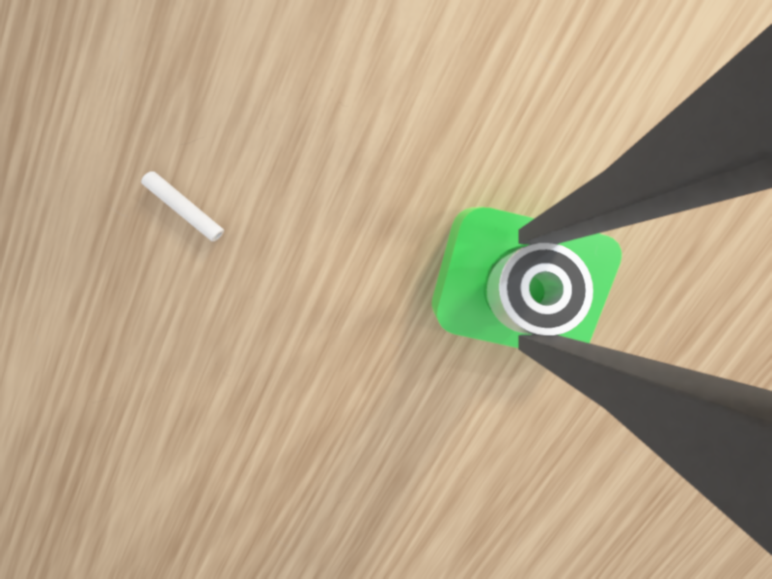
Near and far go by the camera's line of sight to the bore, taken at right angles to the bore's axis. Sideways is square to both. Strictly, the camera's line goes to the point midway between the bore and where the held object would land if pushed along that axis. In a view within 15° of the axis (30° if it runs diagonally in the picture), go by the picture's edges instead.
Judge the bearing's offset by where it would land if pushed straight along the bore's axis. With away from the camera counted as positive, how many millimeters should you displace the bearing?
2.9 mm

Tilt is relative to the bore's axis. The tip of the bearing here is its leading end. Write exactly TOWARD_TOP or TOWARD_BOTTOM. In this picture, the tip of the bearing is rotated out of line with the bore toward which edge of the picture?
TOWARD_BOTTOM
